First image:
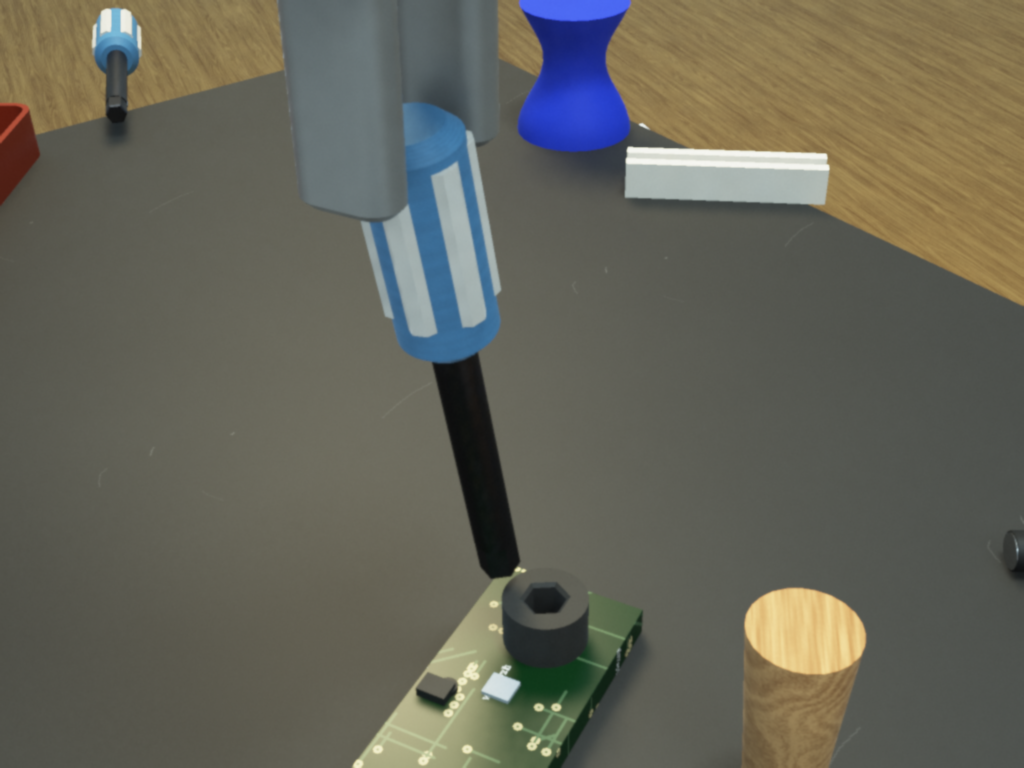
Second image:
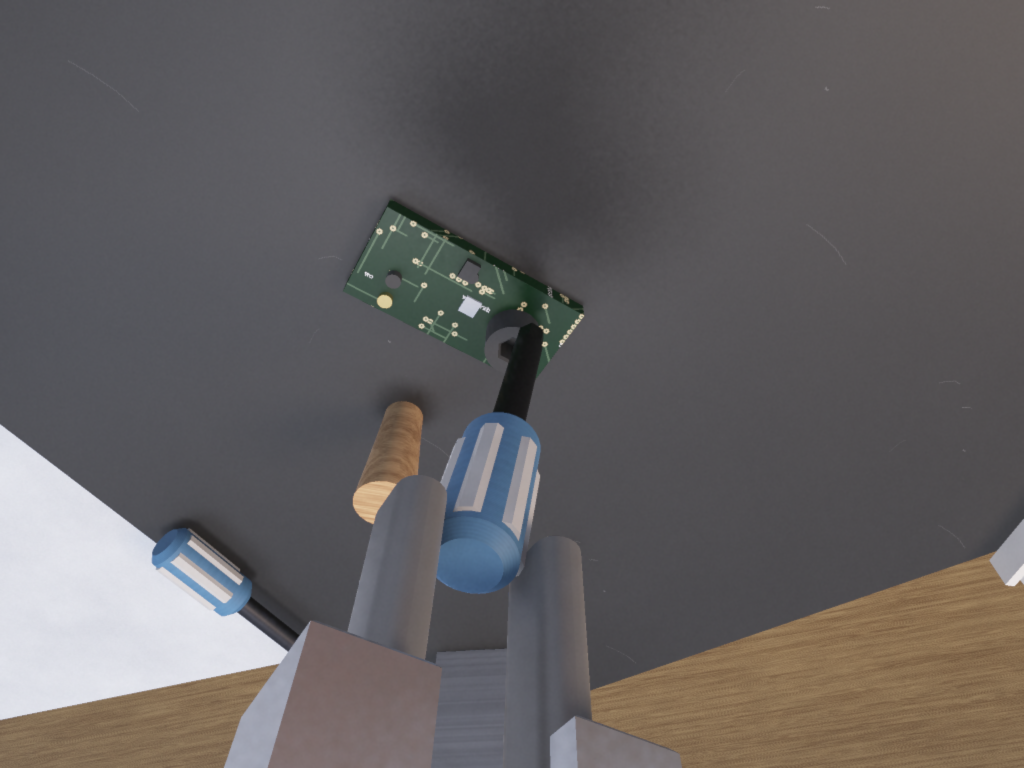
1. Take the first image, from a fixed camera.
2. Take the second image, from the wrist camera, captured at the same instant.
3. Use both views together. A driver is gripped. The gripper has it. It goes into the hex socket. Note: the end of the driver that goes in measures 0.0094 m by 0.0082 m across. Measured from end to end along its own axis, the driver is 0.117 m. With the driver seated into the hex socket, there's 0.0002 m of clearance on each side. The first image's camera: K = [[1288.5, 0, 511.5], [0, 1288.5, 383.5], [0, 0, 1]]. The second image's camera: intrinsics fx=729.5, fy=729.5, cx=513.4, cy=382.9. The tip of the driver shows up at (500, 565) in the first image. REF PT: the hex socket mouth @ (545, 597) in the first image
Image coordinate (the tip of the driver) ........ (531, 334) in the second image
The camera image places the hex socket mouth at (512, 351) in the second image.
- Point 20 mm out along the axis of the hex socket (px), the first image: (544, 531)
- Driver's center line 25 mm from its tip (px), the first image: (484, 491)
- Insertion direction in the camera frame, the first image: [0.02, 0.82, 0.57]
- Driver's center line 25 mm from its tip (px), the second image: (522, 366)
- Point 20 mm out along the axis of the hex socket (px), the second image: (511, 383)
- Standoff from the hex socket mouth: 4 mm
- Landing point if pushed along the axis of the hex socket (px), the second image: (531, 327)
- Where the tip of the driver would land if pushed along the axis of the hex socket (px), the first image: (501, 580)
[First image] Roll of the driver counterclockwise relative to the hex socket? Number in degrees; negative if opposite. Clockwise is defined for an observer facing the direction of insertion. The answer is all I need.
0
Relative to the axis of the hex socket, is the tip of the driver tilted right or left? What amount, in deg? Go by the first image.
7° right
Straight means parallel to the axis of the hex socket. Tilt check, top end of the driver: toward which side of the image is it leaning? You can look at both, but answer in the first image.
Left
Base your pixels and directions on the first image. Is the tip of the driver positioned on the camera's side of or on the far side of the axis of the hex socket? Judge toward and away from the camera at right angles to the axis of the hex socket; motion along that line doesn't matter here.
Far side
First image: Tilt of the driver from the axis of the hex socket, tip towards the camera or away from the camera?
Away
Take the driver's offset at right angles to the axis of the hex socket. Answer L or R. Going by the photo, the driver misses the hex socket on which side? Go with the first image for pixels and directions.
L
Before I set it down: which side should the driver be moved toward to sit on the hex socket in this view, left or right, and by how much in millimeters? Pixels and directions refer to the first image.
Right, 10 millimeters
